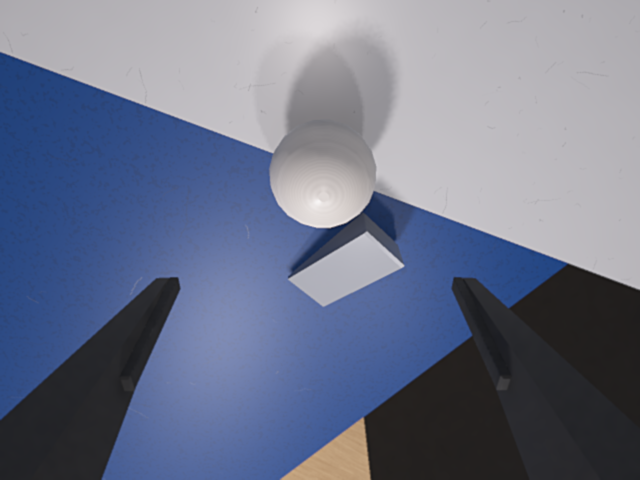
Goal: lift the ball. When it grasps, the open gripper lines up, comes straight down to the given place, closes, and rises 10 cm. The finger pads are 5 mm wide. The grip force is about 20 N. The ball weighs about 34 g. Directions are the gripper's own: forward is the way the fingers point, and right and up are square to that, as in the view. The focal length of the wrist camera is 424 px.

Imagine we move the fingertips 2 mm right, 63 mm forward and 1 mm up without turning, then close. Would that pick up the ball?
No

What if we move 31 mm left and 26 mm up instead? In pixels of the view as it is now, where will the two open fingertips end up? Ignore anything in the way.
(41, 200) and (347, 200)
